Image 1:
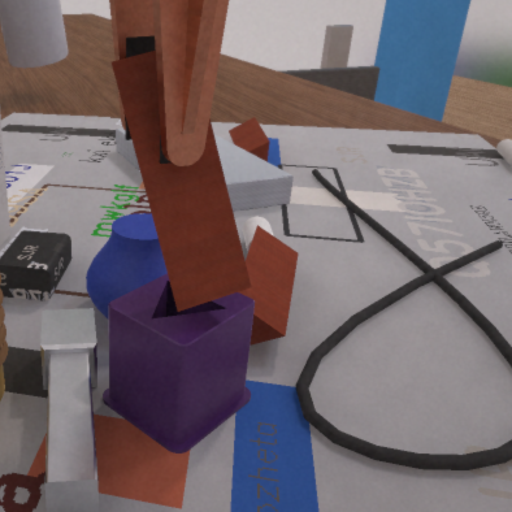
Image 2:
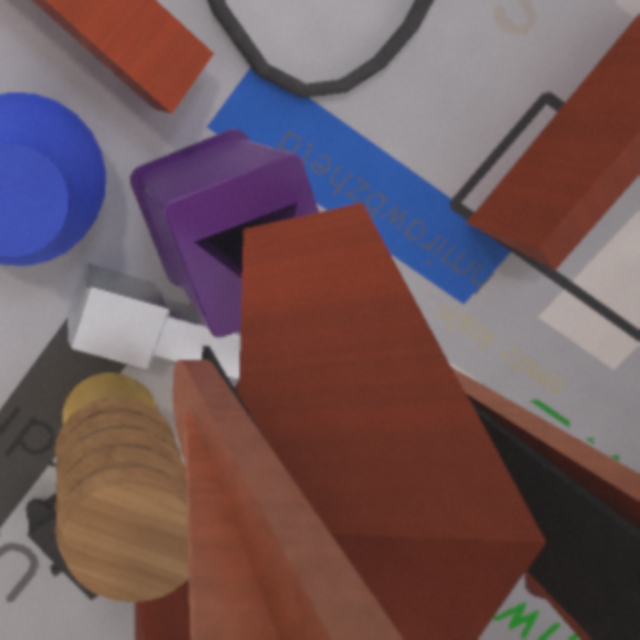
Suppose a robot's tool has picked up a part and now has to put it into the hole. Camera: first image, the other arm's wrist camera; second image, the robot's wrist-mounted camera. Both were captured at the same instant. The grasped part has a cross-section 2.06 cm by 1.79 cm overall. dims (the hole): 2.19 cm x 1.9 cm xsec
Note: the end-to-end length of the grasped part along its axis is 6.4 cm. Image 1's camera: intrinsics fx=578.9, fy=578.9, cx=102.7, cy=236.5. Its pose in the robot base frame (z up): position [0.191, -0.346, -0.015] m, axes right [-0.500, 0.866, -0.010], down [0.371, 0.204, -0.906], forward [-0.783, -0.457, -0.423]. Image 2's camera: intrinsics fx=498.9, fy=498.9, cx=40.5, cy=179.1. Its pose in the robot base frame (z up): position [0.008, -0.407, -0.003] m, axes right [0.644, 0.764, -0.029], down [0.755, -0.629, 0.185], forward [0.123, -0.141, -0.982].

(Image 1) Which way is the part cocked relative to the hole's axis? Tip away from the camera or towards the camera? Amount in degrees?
towards, 13 degrees
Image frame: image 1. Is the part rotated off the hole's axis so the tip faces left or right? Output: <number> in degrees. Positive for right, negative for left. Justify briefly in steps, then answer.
Tip at [206, 294]
50 mm back along its center line: [159, 110]
If it were straight, that would be at [221, 107]
The difference has a component of 62.8 px left
At about 4.16 px/mm, that's 62.8 / 4.16 = 15.1 mm
Its rear end leans asin(15.1 / 50) = 18° that way, so its tip points right
=> +18
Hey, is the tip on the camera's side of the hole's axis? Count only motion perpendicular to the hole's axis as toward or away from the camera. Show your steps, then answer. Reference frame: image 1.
Image 1: tip at [206, 294], hole at [181, 301]
Image 2: tip at [309, 244], hole at [255, 250]
Let g be the gap along the axis, d the offset away from image 1's camera, and s the offset to the right in image 1
s ≈ 6.6 mm
In image 1 it looks 2.3 mm out along the axis: 0.86 g + 0.52 d - 0.01 s = 2.3
In image 2 it looks 6.3 mm out along the axis: 0.47 g - 0.87 d - 0.14 s = 6.3
Solving: g = 5.9 mm, d = -5.1 mm
=> yes
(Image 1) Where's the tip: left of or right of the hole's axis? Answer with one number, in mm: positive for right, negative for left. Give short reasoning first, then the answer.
Tip at [206, 294], hole at [181, 301]
Gap along the axis ≈ 5.9 mm
Pushed straight in, it lands at [205, 313]
Its miss has a component of 24.3 px right
Scale that way ≈ 3.67 px/mm
Offset = 24.3 / 3.67 = 6.6 mm
=> +6.6
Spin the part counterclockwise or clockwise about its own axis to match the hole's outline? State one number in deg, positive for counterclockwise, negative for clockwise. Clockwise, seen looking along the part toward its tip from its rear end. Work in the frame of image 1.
0
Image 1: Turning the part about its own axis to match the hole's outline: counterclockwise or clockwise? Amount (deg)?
0 degrees
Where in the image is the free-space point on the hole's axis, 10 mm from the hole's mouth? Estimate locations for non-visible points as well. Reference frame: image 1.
[183, 270]
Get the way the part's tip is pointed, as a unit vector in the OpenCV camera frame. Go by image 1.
[0.27, 0.95, 0.15]
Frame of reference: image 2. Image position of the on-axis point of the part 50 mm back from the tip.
[358, 454]
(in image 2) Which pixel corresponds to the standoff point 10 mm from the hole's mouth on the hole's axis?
[276, 267]
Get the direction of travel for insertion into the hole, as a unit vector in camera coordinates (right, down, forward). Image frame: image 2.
[0.03, -0.19, 0.98]
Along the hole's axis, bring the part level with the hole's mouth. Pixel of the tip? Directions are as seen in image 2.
[295, 235]
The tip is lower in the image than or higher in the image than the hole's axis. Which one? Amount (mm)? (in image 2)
higher, 3.2 mm
